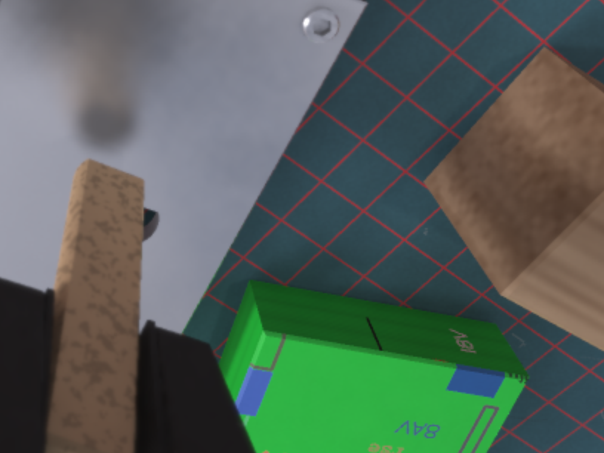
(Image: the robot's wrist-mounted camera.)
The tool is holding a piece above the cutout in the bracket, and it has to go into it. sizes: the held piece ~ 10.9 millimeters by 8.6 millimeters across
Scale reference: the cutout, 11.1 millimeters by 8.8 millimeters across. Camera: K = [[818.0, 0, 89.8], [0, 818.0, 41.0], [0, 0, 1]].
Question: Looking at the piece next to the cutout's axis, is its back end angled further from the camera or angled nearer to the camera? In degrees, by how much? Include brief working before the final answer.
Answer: If it were straight, the piece would be seen about 33° from end-on
It's seen about 34° from end-on
Its back end leans 34 - 33 = 1° further from the camera, so its tip points nearer to the camera
So: 1° further
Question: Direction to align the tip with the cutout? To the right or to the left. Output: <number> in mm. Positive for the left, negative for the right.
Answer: -2.5
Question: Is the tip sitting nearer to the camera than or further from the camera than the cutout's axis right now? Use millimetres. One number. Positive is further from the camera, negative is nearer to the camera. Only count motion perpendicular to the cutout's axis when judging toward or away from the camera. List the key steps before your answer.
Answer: Tip at x=108, y=181, cutout at x=126, y=218
Gap along the axis ≈ 9.0 mm
Pushed straight in, it lands at x=107, y=151
Its miss has a component of 68.3 px nearer to the camera
Scale that way ≈ 5.12 px/mm
Offset = 68.3 / 5.12 = 13.3 mm
So: -13.3
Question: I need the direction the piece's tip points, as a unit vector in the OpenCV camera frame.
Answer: [0.08, -0.41, 0.91]
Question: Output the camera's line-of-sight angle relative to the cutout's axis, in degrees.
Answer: 35
